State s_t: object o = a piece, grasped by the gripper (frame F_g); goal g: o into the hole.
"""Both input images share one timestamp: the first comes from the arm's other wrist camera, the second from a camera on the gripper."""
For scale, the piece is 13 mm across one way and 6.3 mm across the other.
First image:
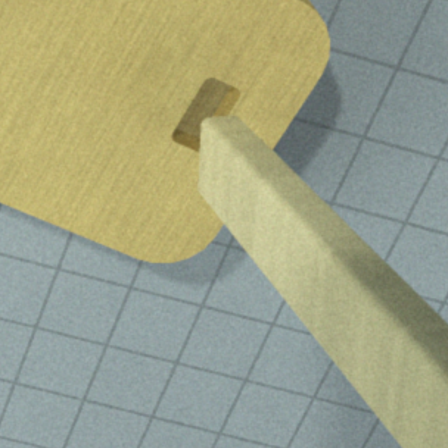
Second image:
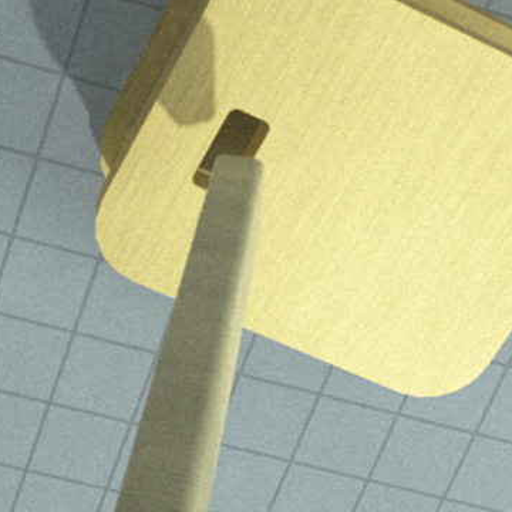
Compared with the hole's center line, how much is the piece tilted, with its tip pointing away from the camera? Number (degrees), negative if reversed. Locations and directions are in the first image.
1
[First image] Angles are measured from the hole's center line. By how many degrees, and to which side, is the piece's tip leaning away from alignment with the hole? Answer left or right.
14 degrees, left
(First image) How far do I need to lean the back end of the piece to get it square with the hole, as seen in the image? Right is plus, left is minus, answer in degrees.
-14°
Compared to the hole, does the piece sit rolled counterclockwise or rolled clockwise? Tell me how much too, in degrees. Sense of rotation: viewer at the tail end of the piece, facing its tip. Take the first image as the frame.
counterclockwise, 25°
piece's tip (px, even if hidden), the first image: [217, 153]
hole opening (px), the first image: [205, 115]
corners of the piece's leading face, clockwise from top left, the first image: [204, 120], [233, 117], [229, 184], [201, 188]
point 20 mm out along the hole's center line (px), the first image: [225, 182]
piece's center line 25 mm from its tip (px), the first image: [290, 235]
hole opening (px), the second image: [230, 154]
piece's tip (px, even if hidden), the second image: [238, 196]
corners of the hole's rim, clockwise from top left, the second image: [232, 105], [273, 124], [229, 200], [188, 182]
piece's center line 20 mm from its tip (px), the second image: [214, 297]
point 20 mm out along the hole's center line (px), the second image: [245, 230]
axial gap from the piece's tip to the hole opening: 11.8 mm
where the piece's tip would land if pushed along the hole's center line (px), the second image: [230, 154]
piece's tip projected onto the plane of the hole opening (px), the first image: [206, 115]
